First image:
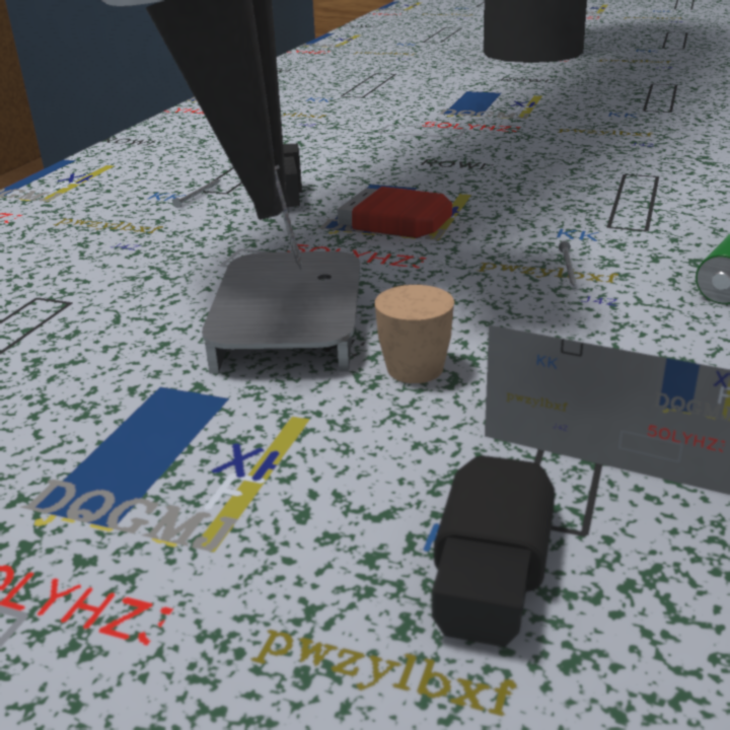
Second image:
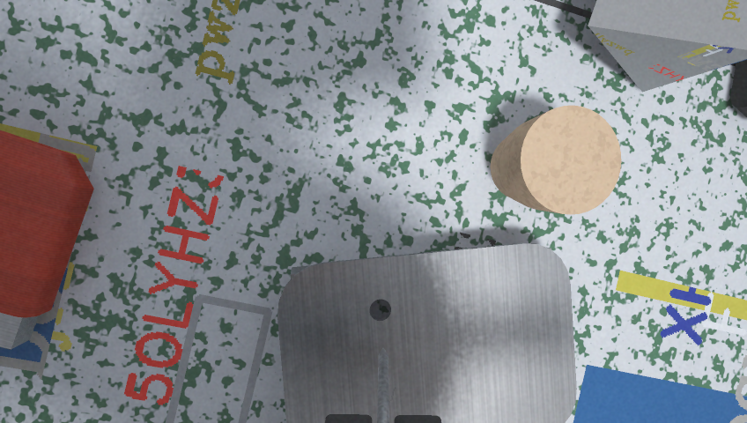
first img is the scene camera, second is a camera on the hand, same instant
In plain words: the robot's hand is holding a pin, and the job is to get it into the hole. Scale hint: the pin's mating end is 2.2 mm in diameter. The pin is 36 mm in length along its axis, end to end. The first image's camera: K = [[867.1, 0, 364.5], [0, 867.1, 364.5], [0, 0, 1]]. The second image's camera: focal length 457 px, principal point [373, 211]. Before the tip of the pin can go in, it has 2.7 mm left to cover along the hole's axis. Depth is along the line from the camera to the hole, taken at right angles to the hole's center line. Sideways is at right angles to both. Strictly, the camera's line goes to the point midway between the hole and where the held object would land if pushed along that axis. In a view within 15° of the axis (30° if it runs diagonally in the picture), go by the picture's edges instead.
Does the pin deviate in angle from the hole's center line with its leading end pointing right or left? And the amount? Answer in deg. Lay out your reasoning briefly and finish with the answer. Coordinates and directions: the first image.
Leading end at [301, 270]
30 mm back along its center line: [277, 185]
If it were straight, that would be at [294, 186]
The difference has a component of 18.0 px left
At about 3.01 px/mm, that's 18.0 / 3.01 = 6.0 mm
Its tail end leans asin(6.0 / 30) = 12° that way, so its leading end points right
Final answer: right, 12°
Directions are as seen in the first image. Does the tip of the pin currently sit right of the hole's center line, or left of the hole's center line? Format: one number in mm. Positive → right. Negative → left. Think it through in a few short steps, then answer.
Leading end at [301, 270], hole at [324, 277]
Gap along the axis ≈ 2.7 mm
Pushed straight in, it lands at [301, 277]
Its miss has a component of 22.5 px left
Scale that way ≈ 2.88 px/mm
Offset = 22.5 / 2.88 = 7.8 mm
Final answer: -7.8
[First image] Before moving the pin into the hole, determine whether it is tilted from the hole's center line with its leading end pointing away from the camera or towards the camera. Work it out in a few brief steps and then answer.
If it were straight, the pin would be seen about 66° from end-on
It's seen about 79° from end-on
Its tail end leans 79 - 66 = 13° away from the camera, so its leading end points towards the camera
Final answer: towards
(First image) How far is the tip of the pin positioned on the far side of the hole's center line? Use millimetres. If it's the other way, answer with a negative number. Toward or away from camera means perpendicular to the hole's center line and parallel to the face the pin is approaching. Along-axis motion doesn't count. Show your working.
The first image: leading end at [301, 270], hole at [324, 277]
The second image: leading end at [383, 348], hole at [380, 310]
Let g be the gap along the axis, d the offset away from the first image's camera, and s the offset to the right in the first image
s ≈ -7.8 mm
In the first image it looks 2.9 mm out along the axis: 0.91 g + 0.41 d + 0.01 s = 2.9
In the second image it looks -4.2 mm across the axis (right is positive): -0.92 d + 0.39 s = -4.2
Solving: g = 2.7 mm, d = 1.3 mm
Final answer: 1.3
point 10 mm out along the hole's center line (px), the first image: [322, 250]
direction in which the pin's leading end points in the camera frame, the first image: [0.25, 0.92, 0.31]
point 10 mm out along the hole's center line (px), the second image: [388, 321]
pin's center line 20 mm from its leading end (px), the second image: [383, 409]
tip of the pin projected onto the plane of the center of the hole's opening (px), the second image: [381, 344]
